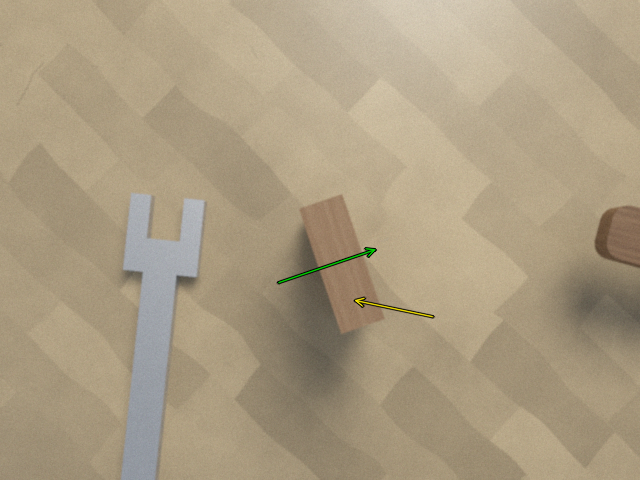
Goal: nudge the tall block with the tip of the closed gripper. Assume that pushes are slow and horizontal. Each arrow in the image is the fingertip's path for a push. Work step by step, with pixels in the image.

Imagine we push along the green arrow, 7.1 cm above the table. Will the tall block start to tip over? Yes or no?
Center of mass: [339, 262]
Path: [278, 282] to [374, 249]
The push is 7.1 cm up, and the edge of the base is 0.8 cm past the center of mass.
Tipping takes table friction over about 0.1, and most tables have more.
Answer: Yes
